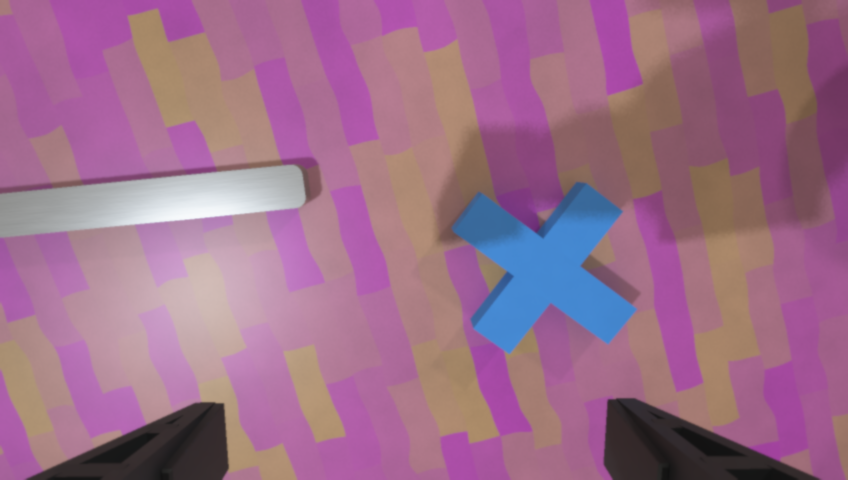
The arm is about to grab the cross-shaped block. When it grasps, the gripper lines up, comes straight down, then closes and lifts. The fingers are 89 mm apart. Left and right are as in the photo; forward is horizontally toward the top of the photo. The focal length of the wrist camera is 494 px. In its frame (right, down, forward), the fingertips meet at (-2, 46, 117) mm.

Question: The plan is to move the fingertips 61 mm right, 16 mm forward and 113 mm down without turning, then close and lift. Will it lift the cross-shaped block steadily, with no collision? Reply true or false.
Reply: true

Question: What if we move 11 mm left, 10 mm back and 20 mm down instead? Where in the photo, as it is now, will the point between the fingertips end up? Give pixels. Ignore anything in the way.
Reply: (376, 425)

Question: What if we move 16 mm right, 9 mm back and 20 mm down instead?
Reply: (474, 421)
